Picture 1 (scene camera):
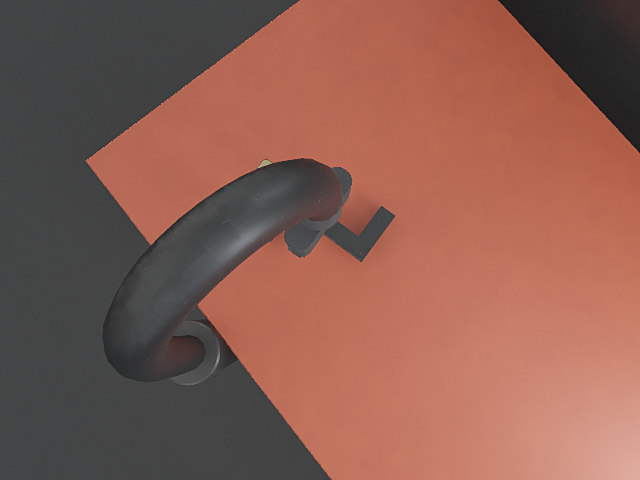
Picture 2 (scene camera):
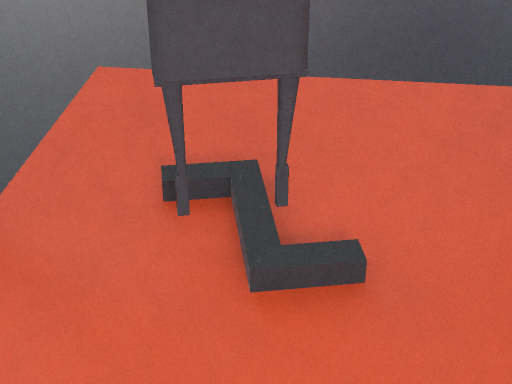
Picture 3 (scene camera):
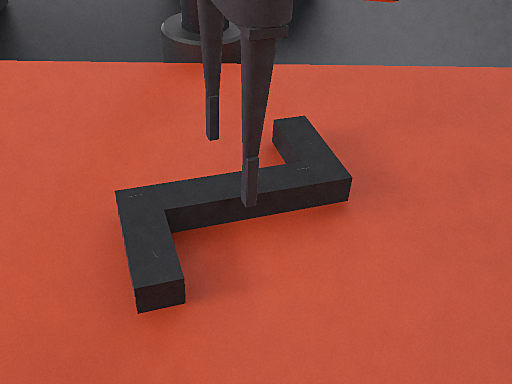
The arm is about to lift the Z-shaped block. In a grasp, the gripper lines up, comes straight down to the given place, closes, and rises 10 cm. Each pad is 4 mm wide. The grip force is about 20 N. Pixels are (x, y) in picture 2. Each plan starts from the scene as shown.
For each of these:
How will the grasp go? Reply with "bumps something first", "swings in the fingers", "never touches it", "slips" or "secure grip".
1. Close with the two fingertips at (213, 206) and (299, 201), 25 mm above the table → never touches it
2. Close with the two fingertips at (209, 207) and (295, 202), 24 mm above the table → never touches it
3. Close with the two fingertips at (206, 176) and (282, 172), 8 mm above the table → bumps something first
